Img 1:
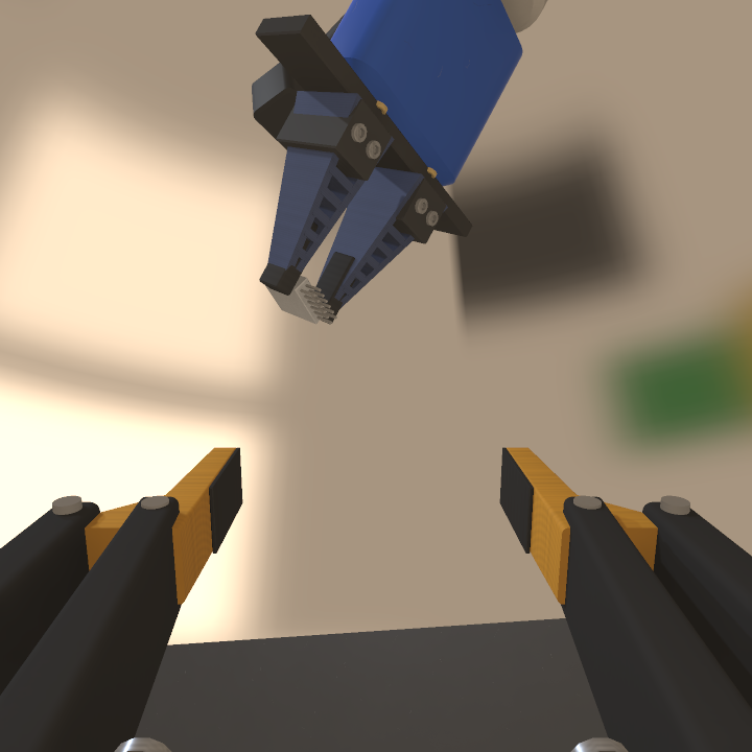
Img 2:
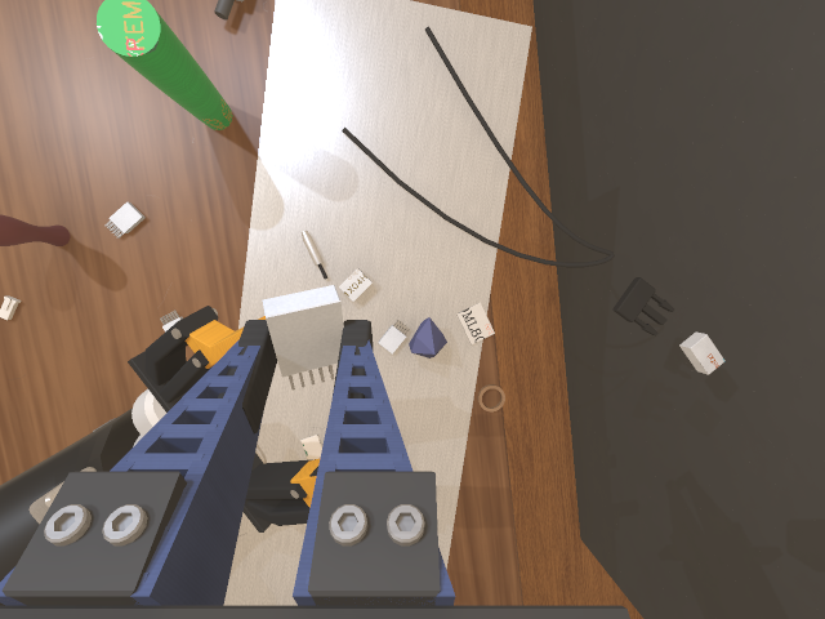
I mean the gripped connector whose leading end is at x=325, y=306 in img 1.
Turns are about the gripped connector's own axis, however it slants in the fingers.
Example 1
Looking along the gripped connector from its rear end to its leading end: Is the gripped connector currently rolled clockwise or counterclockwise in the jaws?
counterclockwise
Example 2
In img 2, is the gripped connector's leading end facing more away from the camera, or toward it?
away
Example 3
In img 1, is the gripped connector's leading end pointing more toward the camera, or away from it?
toward
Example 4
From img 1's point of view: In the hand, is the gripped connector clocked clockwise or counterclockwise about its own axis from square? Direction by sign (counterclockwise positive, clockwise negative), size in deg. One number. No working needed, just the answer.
-20
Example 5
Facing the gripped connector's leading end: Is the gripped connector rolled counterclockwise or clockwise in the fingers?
clockwise
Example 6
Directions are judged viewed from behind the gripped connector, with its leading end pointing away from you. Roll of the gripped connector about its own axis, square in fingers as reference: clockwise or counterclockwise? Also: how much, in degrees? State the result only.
counterclockwise, 20 degrees
